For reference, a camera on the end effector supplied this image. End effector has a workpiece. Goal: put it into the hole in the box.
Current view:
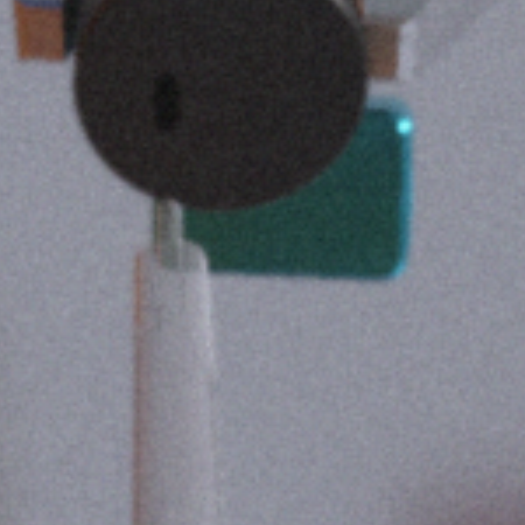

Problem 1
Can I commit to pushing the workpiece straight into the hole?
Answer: Yes. It's lined up and straight, so push it straight in.
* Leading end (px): (168, 226)
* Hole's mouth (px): (166, 101)
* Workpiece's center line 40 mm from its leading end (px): (177, 496)
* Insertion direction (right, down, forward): [0.02, -0.48, 0.88]
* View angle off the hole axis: 27.3 degrees
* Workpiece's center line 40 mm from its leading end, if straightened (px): (177, 496)
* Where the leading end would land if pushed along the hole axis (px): (164, 103)
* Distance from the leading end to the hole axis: 0.3 mm
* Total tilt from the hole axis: 0.0 degrees
